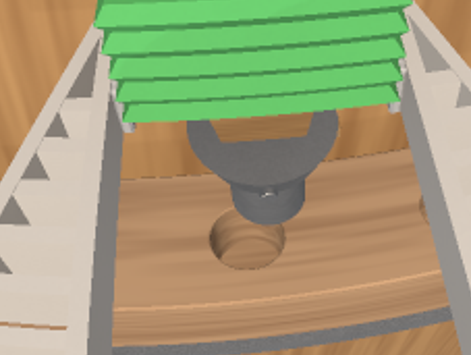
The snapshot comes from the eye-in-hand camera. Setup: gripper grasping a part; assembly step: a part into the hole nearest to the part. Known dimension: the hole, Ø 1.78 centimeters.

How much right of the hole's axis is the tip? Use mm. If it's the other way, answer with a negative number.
6.0
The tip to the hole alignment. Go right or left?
left
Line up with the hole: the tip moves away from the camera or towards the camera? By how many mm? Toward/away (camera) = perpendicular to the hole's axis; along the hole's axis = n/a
5.7 mm towards
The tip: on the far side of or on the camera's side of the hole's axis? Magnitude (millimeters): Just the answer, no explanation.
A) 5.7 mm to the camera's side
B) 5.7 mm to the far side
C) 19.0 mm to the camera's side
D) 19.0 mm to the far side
B
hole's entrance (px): [247, 236]
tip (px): [268, 196]
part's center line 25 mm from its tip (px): [263, 137]
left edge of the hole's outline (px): [209, 238]
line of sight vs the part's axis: 30°
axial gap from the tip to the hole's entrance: 9.6 mm
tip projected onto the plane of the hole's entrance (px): [270, 214]
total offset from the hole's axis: 8.2 mm
